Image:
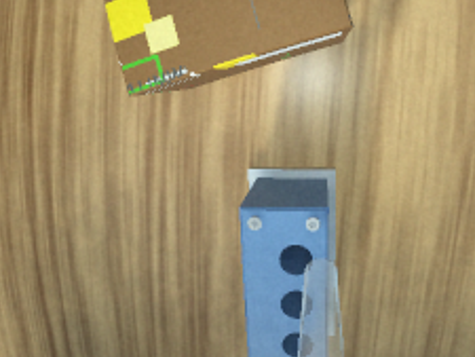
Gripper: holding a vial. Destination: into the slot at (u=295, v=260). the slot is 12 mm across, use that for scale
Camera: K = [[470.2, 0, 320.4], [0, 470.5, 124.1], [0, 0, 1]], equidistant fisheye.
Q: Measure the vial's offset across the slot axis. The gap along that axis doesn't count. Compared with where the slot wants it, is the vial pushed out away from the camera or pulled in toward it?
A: Pulled in

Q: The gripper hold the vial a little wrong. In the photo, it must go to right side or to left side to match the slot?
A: Left side
